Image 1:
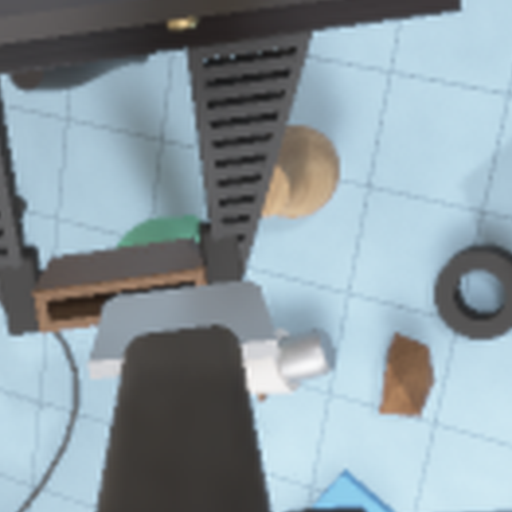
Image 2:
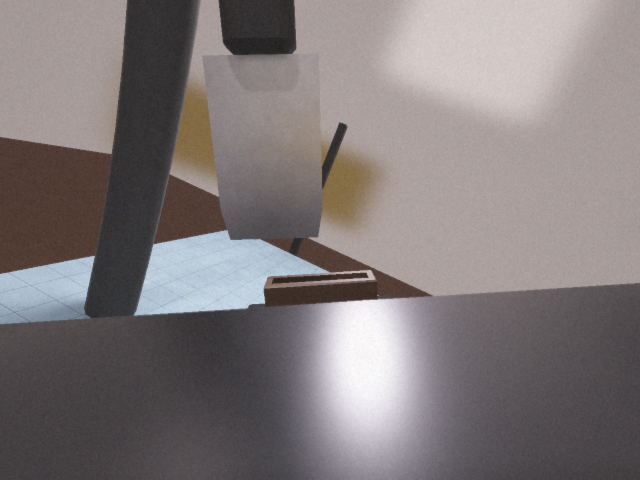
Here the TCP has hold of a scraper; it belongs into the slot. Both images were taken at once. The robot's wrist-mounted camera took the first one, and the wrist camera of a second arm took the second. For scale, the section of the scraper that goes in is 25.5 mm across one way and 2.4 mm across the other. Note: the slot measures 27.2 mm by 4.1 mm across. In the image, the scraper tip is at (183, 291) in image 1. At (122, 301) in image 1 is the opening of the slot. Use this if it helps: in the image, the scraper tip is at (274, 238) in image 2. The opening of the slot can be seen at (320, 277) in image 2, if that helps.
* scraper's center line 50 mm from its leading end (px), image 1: (183, 377)
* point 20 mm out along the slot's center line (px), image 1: (119, 327)
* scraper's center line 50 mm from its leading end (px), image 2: (258, 13)
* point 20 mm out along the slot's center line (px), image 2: (316, 208)
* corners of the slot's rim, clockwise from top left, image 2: (273, 278), (366, 272), (368, 277), (271, 283)
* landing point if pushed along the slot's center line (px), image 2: (279, 284)
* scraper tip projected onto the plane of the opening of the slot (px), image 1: (181, 276)
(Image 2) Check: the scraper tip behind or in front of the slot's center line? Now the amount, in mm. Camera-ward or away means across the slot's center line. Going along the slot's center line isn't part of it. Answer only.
in front, 2.2 mm
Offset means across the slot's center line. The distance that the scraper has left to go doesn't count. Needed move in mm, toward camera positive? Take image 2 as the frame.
-2.2 mm
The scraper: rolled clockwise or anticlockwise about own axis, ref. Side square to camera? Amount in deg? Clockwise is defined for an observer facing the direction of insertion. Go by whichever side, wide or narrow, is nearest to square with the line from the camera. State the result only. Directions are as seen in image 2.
clockwise, 8.6°
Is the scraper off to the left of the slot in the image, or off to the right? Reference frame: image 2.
It's off to the left.
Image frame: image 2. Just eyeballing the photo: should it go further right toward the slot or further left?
It should go further right.
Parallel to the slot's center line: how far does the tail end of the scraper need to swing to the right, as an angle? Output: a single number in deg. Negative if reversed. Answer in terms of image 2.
-1.6
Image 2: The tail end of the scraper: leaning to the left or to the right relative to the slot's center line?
right
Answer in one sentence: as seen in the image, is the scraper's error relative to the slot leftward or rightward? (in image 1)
Its error is rightward.
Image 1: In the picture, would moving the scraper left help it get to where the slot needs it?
Yes
